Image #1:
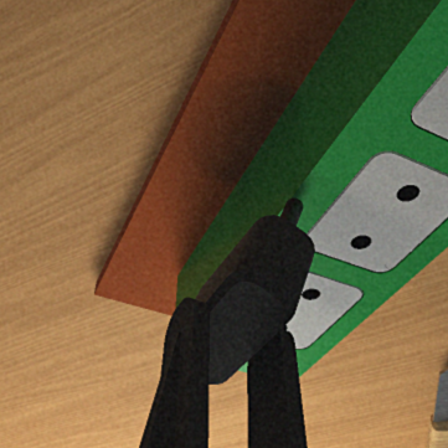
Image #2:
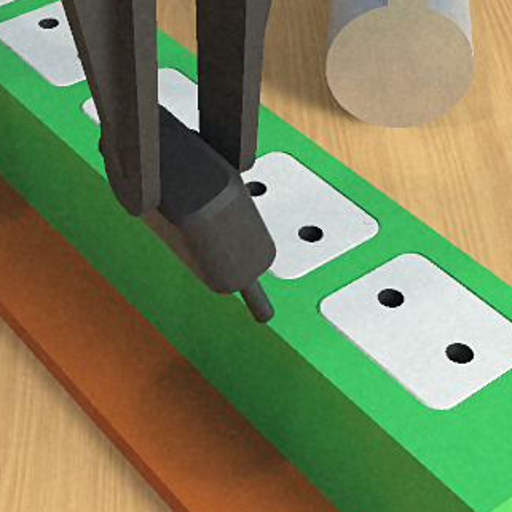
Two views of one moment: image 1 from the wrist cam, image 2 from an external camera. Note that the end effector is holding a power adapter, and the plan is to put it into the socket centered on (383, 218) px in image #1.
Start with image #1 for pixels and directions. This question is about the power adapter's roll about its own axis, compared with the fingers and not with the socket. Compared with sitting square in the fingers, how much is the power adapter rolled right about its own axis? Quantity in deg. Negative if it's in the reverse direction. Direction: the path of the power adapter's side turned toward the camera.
0.6

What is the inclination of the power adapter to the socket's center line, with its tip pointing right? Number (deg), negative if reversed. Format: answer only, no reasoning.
13.1

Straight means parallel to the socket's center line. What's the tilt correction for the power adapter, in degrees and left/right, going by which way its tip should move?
13.1° left

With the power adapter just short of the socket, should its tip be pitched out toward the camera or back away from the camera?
Out toward the camera

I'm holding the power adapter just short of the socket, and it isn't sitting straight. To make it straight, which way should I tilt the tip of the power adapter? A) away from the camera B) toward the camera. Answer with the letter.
B

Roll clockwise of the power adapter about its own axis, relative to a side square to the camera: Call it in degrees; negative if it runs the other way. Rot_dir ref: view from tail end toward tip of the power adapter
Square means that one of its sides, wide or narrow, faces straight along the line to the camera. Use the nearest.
14.1

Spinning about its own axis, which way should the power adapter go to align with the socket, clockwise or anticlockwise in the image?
It should go anticlockwise.

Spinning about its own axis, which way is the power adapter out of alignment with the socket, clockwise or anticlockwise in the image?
It's out clockwise.

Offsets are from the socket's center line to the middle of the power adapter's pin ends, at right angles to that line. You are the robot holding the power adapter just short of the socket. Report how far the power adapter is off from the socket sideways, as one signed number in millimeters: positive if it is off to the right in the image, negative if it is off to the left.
-27 mm

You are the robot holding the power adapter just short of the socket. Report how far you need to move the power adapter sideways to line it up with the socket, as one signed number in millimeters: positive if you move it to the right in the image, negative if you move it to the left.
+27 mm

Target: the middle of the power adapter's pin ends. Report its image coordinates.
(273, 230)

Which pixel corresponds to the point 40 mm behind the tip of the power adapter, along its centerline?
(228, 331)

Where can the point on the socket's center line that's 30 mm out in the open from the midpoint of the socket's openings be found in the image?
(405, 315)

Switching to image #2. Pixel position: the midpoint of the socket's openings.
(282, 210)

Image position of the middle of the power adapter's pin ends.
(238, 288)

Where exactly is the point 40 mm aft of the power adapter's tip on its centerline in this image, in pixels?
(167, 163)

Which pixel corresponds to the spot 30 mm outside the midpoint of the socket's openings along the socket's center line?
(288, 97)

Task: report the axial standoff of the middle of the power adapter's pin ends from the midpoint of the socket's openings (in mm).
1 mm

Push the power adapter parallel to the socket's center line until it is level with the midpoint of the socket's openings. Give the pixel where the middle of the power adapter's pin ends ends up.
(238, 293)

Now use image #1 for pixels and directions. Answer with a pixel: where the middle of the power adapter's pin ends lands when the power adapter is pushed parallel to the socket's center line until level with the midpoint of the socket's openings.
(273, 226)

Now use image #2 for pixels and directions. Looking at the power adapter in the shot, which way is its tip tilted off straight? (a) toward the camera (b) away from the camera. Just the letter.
b

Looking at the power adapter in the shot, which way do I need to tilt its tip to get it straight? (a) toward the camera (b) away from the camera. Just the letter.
a
